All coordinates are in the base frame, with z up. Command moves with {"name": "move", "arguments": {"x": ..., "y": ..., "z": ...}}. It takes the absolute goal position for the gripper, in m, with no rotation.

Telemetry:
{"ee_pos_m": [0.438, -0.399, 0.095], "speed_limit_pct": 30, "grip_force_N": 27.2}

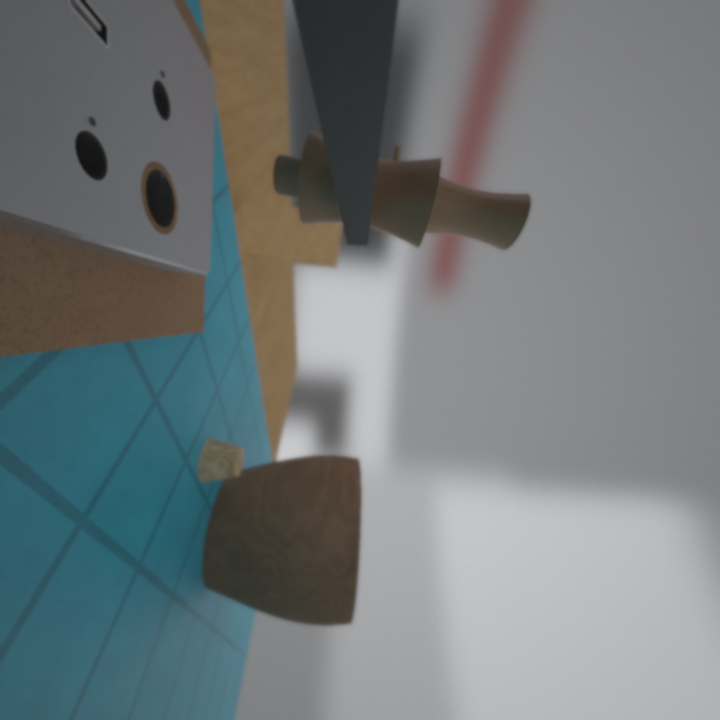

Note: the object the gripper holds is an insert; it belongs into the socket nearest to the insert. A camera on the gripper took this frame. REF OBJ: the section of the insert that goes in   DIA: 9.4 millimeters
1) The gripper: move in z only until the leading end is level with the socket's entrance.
{"name": "move", "arguments": {"x": 0.438, "y": -0.399, "z": 0.046}}
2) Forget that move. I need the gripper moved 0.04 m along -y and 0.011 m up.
{"name": "move", "arguments": {"x": 0.438, "y": -0.439, "z": 0.106}}
